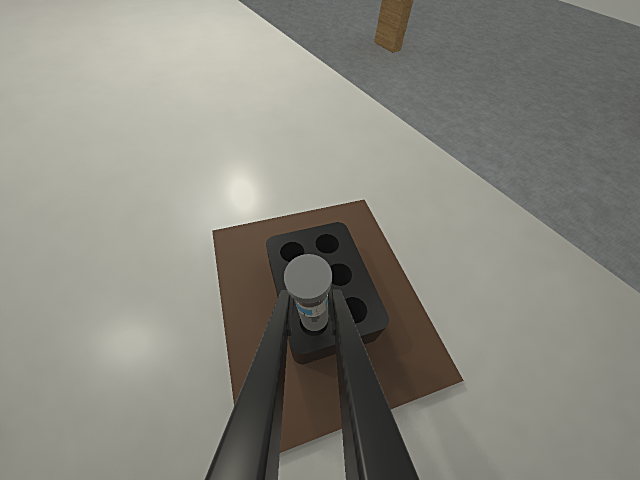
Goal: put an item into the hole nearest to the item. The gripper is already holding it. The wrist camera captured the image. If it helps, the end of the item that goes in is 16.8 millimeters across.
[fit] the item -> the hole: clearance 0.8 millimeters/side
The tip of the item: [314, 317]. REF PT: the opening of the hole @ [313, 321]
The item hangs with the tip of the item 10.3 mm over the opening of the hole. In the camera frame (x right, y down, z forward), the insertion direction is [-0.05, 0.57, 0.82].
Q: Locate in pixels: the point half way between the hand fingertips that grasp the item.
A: [311, 292]
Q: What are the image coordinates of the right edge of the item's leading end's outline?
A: [326, 318]
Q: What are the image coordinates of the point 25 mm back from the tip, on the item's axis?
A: [312, 304]
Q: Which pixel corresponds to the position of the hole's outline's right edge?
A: [328, 323]
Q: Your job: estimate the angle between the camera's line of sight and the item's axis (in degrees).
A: 15
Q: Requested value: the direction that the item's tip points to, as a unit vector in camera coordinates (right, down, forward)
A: [0.03, 0.51, 0.86]
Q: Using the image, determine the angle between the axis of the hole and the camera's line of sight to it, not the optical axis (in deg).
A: 19
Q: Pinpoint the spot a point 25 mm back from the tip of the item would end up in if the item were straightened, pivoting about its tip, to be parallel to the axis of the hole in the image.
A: [316, 301]
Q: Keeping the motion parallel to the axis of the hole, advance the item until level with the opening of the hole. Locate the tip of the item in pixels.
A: [314, 322]
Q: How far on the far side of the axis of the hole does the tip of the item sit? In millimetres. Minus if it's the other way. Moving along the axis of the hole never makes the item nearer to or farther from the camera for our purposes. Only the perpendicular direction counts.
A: -1
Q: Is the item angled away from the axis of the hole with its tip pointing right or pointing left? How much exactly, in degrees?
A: 4° right
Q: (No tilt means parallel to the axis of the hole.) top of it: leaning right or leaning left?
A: left
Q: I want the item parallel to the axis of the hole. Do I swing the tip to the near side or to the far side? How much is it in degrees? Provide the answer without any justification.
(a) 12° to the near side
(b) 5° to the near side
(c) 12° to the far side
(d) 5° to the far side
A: b
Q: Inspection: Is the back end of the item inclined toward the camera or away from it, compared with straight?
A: The back end is inclined 5° toward the camera.
